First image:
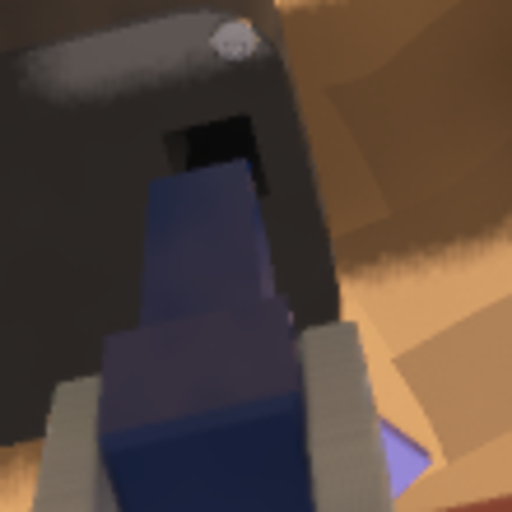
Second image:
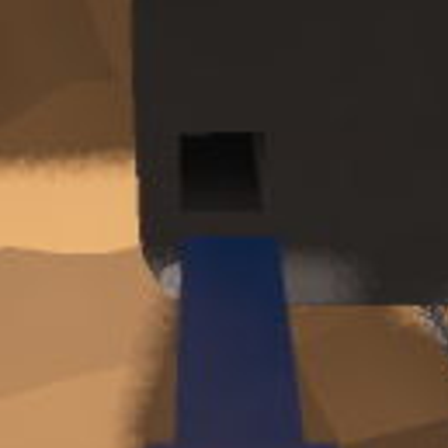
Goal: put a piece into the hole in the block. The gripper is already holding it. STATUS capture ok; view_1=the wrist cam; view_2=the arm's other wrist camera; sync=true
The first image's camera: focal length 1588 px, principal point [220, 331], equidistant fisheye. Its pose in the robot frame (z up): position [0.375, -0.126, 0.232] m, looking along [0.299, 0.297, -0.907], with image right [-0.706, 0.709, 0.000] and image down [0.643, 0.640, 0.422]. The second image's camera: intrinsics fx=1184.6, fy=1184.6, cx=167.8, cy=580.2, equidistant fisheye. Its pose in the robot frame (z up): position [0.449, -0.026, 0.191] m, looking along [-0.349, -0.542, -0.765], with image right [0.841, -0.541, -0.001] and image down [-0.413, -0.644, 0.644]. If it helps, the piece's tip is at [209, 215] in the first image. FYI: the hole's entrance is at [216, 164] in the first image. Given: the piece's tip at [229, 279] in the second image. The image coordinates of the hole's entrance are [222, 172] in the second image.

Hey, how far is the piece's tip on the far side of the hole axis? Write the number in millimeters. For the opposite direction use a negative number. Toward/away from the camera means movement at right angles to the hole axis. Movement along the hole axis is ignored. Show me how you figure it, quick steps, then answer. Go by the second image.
The second image: leading end at [229, 279], hole at [222, 172]
The first image: leading end at [209, 215], hole at [216, 164]
Let g be the gap along the axis, d the offset away from the second image's camera, and s the offset to the right in the second image
s ≈ -0.5 mm
In the second image it looks 12.8 mm out along the axis: 0.35 g + 0.94 d = 12.8
In the first image it looks 5.8 mm out along the axis: 0.32 g - 0.89 d + 0.32 s = 5.8
Solving: g = 27.8 mm, d = 3.3 mm
Final answer: 3.3
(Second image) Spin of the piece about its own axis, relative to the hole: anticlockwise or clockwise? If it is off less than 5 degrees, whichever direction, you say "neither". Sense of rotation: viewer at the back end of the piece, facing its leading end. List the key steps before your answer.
Across its leading end, its midline runs from [182, 279] to [277, 279]
Matched to the hole, that would run from [182, 280] to [277, 279]
So it's rolled about 0°
Final answer: neither
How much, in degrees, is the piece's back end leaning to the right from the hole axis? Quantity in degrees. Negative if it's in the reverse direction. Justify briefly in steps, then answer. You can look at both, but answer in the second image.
Leading end at [229, 279]
30 mm back along its center line: [235, 415]
If it were straight, that would be at [243, 412]
The difference has a component of 7.6 px to the left
At about 10.27 px/mm, that's 7.6 / 10.27 = 0.7 mm
Its back end leans asin(0.7 / 30) = 1° that way, so its leading end points to the right
Final answer: -1
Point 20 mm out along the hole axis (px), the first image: [215, 219]
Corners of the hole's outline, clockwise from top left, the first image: [160, 133], [249, 112], [270, 195], [183, 215]
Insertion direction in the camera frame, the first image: [0.00, -0.42, 0.91]
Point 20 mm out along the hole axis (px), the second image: [228, 228]
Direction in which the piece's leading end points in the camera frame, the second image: [0.02, -0.65, 0.76]
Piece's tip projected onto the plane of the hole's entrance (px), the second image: [221, 195]
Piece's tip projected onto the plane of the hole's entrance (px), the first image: [211, 140]
